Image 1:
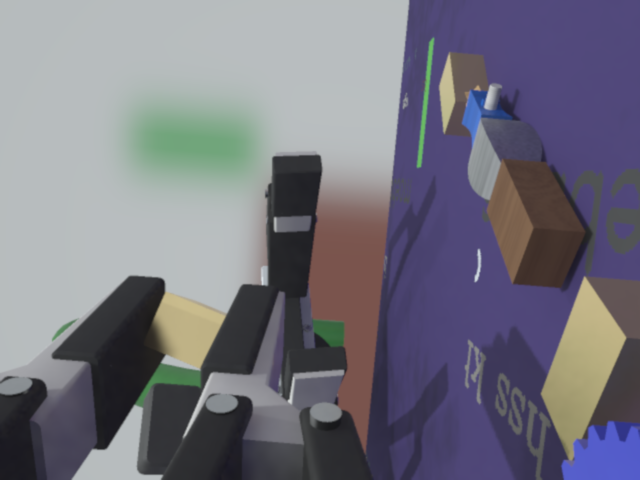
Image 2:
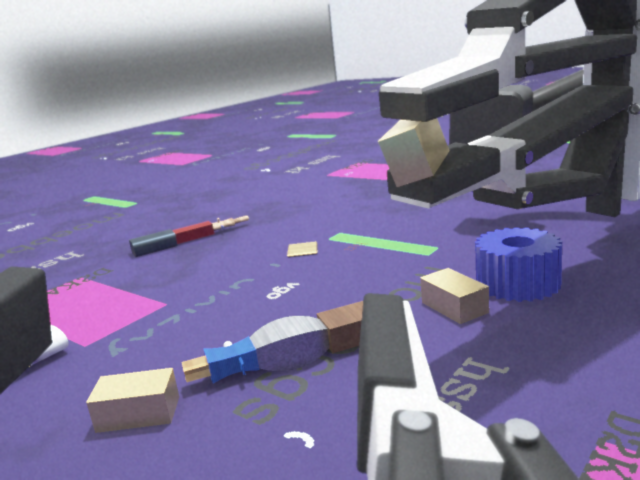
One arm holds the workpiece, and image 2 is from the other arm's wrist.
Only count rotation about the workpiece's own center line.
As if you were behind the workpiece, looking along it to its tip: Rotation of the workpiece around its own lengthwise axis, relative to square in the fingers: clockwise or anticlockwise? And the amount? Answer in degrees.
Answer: 17 degrees clockwise
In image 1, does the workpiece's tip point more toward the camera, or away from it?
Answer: Away
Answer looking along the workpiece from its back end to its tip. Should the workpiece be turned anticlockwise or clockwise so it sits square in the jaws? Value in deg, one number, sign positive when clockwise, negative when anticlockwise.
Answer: -17
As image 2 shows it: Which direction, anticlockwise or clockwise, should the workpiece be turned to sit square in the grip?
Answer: Clockwise
